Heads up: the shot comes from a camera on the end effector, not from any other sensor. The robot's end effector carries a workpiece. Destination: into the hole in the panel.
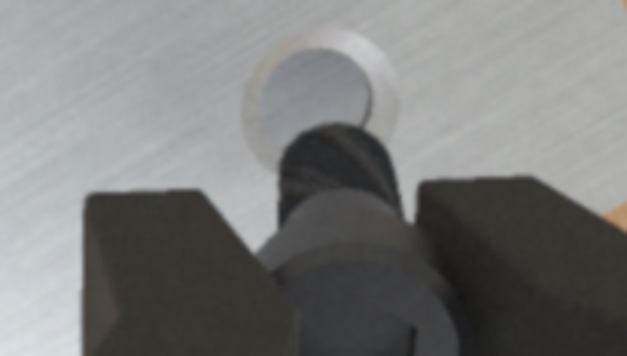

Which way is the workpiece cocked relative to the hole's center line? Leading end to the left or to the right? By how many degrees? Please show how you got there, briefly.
Leading end at (335, 175)
30 mm back along its center line: (349, 312)
If it were straight, that would be at (491, 308)
The difference has a component of 136.0 px to the left
At about 17.52 px/mm, that's 136.0 / 17.52 = 7.8 mm
Its rear end leans asin(7.8 / 30) = 15° that way, so its leading end points to the right
Answer: right, 15 deg

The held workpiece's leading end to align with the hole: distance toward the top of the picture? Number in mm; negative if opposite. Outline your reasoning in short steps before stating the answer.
Leading end at (335, 175), hole at (320, 107)
Gap along the axis ≈ 10.7 mm
Pushed straight in, it lands at (293, 138)
Its miss has a component of 31.1 px toward the bottom of the picture
Scale that way ≈ 13.33 px/mm
Offset = 31.1 / 13.33 = 2.3 mm
Answer: 2.3

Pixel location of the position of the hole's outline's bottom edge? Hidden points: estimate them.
(316, 163)
